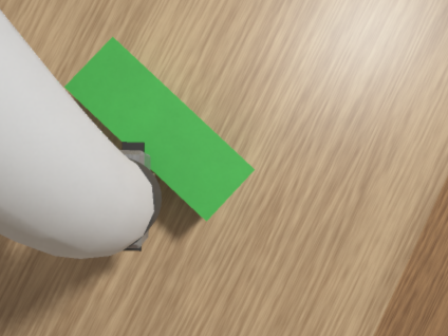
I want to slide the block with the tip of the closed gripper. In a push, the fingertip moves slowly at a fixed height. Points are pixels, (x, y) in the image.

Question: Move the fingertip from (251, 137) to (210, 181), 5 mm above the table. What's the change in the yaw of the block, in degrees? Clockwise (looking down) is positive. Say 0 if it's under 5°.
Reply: 28
